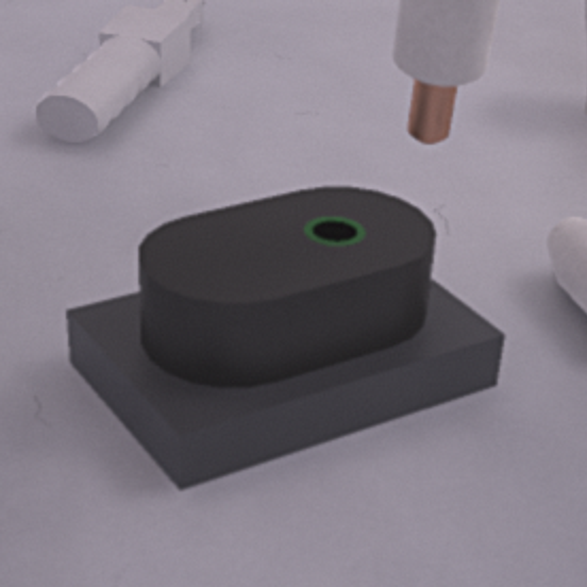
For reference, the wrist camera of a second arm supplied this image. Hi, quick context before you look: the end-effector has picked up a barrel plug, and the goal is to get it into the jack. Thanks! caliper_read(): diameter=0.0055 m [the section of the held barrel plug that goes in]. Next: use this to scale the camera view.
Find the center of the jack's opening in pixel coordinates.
(334, 231)

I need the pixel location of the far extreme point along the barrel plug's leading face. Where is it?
(427, 127)

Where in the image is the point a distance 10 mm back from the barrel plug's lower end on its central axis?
(438, 66)

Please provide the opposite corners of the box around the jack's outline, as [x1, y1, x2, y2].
[311, 220, 357, 242]

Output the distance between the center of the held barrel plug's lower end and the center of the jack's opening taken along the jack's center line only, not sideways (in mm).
13

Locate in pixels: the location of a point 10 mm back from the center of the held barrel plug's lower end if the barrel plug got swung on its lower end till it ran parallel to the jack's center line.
(435, 58)

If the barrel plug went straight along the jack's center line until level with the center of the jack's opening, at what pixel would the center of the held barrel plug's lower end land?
(416, 230)

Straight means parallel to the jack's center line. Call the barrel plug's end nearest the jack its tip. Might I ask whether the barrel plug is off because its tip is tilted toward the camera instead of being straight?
No

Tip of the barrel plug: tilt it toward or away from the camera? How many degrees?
Toward, 11°

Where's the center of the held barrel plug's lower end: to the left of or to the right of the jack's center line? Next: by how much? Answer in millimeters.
11 mm right

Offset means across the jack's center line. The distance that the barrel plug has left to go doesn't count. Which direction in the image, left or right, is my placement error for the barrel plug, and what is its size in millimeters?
Right, 11 mm

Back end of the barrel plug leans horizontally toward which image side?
Right

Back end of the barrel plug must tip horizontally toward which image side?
Left

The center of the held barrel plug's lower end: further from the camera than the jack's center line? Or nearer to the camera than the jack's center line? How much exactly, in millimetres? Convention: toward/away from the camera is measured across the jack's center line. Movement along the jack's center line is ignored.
2 mm further
